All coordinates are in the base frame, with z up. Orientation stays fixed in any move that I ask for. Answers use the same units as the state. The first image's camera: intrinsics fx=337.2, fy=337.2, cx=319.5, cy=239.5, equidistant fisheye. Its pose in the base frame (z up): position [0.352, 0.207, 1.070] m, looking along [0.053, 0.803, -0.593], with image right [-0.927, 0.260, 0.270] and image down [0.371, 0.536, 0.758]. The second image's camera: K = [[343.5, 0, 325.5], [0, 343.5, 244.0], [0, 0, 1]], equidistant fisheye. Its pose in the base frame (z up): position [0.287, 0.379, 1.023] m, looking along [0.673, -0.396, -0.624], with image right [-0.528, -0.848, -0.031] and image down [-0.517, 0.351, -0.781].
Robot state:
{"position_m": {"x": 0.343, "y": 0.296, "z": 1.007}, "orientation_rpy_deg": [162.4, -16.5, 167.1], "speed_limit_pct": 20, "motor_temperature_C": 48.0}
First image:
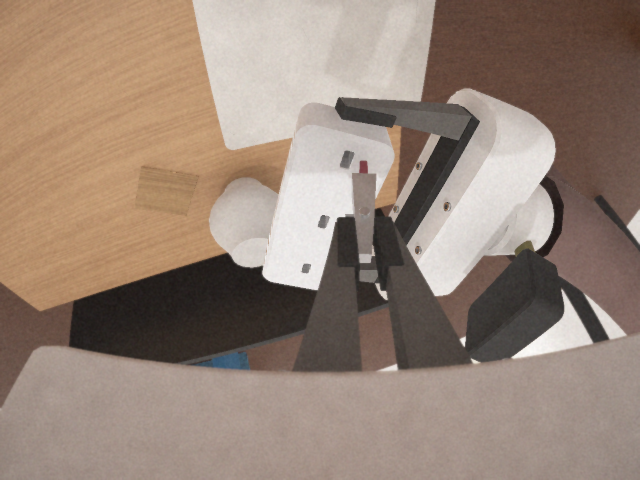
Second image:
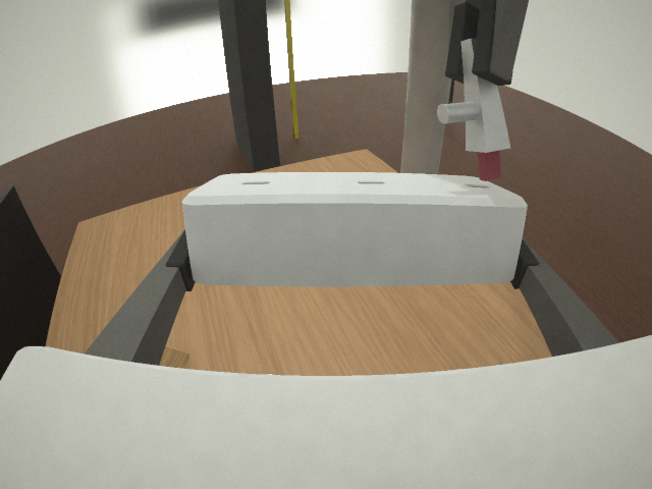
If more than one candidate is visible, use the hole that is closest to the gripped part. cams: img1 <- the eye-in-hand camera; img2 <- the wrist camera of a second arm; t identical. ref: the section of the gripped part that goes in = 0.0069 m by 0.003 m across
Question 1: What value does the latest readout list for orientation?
[162.4, -16.5, 167.1]
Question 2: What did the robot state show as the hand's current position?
{"x": 0.343, "y": 0.296, "z": 1.007}
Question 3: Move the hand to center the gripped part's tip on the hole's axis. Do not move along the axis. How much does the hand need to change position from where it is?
{"x": 0.005, "y": -0.002, "z": -0.002}
